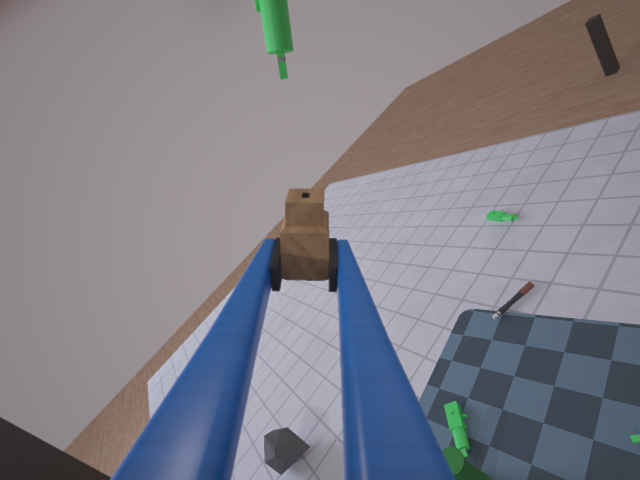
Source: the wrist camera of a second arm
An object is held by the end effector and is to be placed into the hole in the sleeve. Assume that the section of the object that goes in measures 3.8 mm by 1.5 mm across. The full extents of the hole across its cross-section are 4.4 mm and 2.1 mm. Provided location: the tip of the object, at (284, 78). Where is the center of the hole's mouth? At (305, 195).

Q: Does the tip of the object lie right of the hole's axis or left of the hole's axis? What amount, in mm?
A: Left, 4.8 mm
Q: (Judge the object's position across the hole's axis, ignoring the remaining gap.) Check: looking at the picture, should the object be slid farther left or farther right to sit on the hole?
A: Farther right
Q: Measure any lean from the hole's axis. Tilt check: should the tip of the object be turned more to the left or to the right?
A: left
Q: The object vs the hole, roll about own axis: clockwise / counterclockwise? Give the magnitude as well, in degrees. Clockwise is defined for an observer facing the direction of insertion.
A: Can't tell exactly from this view: somewhere between 15° clockwise and 14° counterclockwise. A closer look or another angle would help.
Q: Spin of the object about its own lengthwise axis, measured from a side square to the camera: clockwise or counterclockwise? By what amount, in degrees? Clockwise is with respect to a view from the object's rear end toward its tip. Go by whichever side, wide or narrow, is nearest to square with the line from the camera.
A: Hard to tell from this view: somewhere between 12° clockwise and 18° counterclockwise. I'd look again from closer, or from another side.
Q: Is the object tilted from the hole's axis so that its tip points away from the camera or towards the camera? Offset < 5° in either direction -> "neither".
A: neither
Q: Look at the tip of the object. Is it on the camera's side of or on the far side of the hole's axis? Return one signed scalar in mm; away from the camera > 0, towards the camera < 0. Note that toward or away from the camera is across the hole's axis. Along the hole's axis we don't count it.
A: -1.0
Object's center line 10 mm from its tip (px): (277, 31)
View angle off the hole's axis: 72°
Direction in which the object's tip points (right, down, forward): [0.11, 0.90, 0.41]
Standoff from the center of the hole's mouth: 29.6 mm
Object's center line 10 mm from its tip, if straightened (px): (282, 30)
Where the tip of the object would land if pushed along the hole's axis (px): (288, 196)
